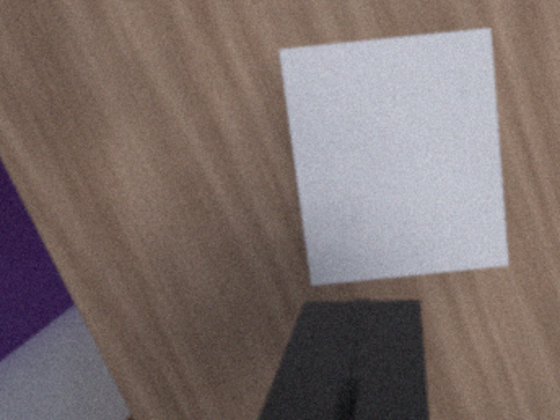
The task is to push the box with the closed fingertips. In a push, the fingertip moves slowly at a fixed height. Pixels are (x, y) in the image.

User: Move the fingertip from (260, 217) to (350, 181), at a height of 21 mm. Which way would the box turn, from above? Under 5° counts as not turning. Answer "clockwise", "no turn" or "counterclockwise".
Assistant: no turn
